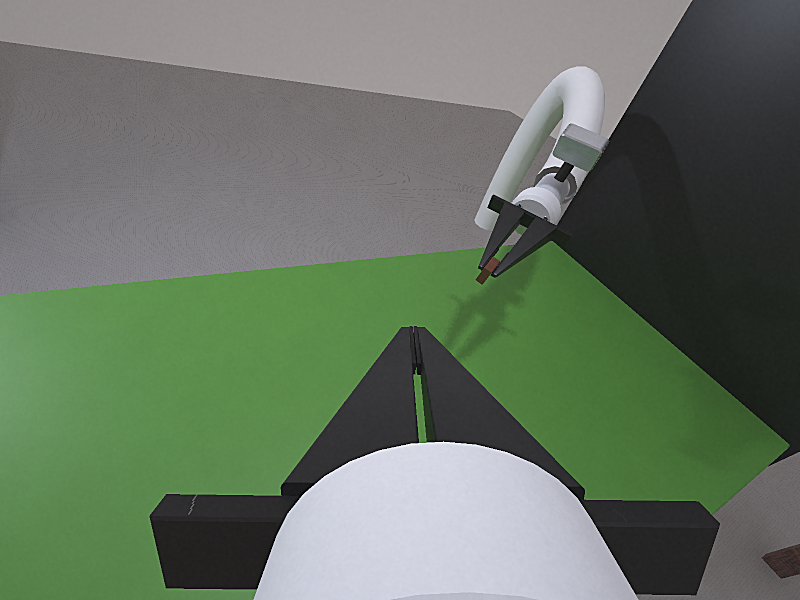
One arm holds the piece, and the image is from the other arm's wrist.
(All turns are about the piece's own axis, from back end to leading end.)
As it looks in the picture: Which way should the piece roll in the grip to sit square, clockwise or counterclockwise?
Counterclockwise

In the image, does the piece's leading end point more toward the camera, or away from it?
Toward

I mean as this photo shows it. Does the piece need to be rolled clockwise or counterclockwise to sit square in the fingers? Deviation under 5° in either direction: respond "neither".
Counterclockwise

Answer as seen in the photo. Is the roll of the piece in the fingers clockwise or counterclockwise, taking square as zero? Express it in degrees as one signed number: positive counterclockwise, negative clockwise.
-9
